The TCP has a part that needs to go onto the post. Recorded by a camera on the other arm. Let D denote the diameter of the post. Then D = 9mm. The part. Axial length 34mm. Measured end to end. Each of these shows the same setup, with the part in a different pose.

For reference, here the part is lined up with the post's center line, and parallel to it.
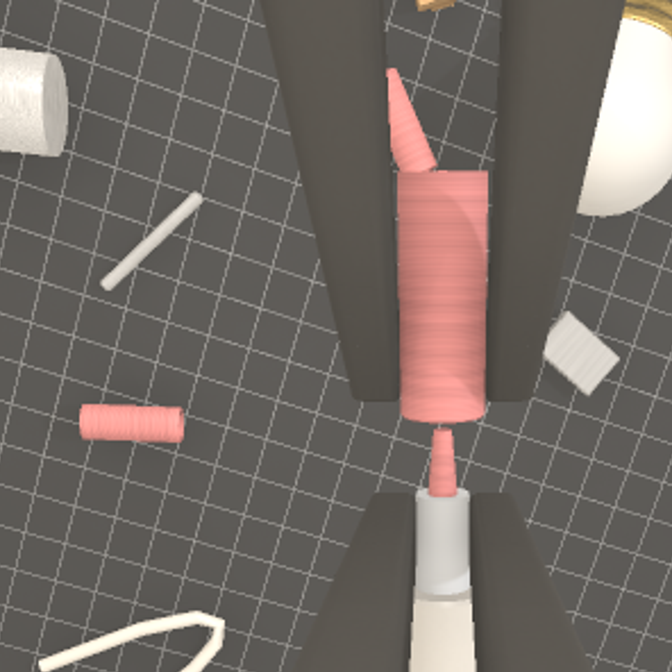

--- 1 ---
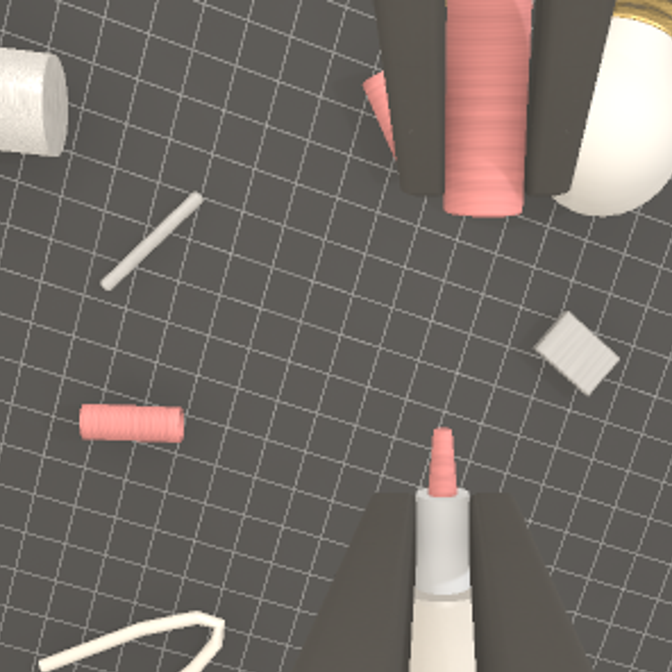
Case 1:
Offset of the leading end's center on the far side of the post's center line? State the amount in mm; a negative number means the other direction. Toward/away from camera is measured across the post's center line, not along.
21
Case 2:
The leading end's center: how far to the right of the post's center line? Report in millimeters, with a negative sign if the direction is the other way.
6
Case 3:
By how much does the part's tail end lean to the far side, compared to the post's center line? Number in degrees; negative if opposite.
-6
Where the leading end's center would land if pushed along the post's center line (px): [480, 403]

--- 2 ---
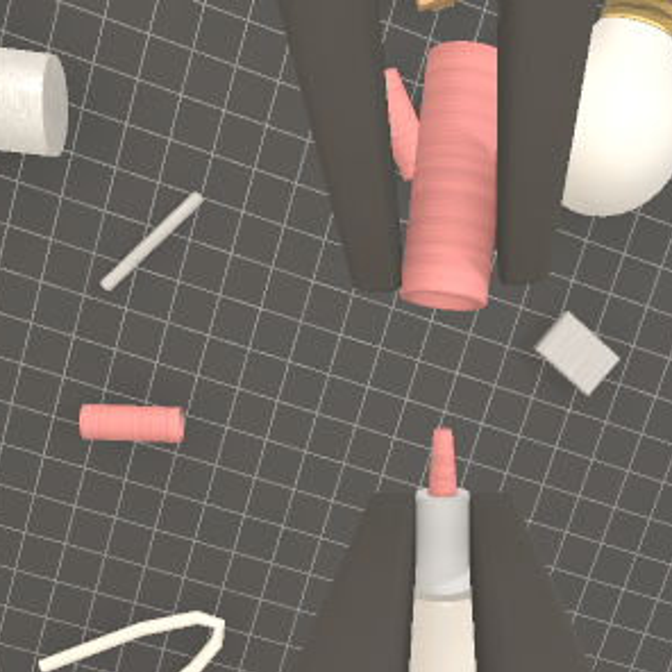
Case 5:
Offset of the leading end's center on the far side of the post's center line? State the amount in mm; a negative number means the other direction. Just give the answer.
0
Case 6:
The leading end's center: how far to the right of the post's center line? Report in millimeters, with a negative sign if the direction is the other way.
0
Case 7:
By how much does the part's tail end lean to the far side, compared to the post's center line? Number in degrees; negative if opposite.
16
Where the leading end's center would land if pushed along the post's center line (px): [442, 430]

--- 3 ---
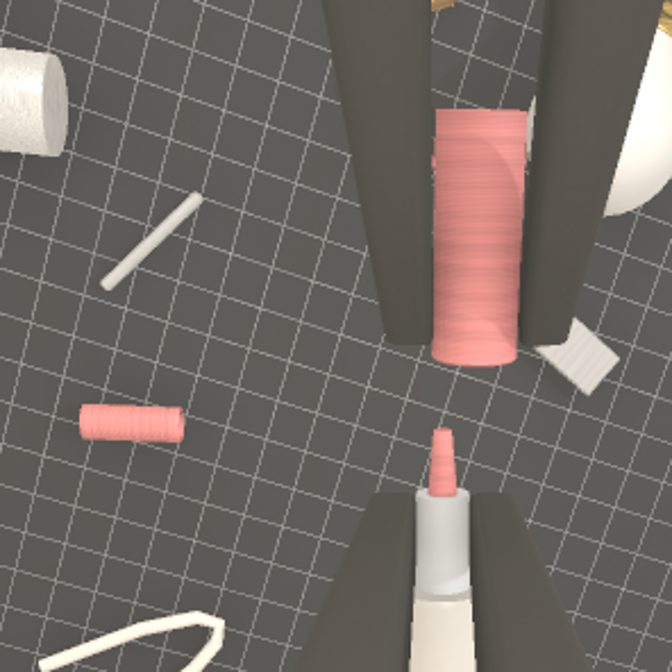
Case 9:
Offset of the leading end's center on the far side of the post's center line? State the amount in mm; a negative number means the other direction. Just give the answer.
3
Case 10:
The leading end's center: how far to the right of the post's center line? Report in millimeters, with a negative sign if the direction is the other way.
5
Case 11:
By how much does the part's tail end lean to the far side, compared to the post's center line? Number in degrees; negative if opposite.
-3
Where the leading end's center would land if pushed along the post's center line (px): [473, 426]

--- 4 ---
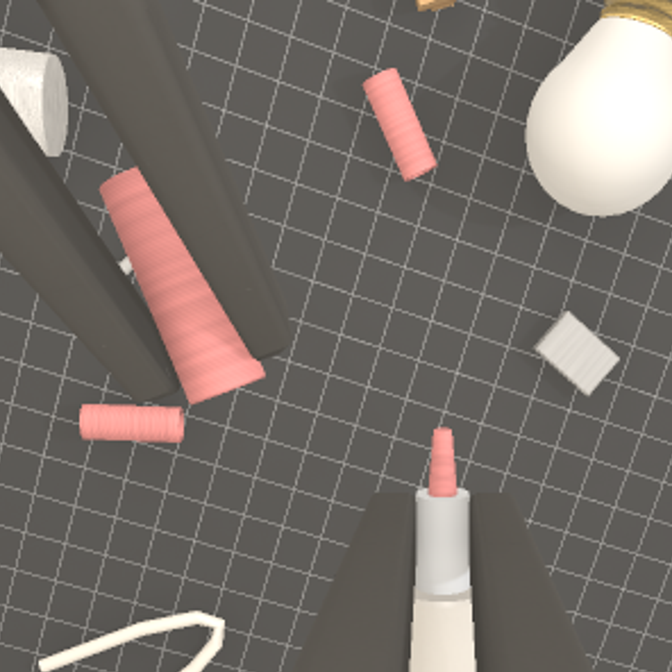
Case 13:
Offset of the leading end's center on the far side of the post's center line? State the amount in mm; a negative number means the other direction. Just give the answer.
12
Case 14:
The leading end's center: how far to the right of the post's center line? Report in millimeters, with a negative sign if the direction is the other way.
-32
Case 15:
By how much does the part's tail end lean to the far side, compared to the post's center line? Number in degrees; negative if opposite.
8
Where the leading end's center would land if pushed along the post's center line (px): [230, 417]

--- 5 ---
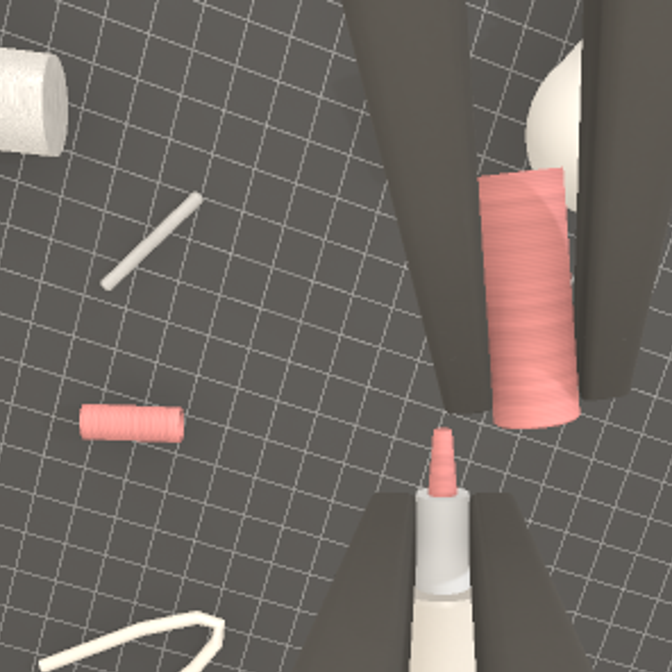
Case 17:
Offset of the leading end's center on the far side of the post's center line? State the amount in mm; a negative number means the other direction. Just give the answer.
-3
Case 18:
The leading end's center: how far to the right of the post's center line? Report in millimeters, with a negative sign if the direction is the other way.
14
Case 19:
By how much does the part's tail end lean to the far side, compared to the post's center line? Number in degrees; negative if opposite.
-1
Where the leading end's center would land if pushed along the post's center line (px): [536, 434]
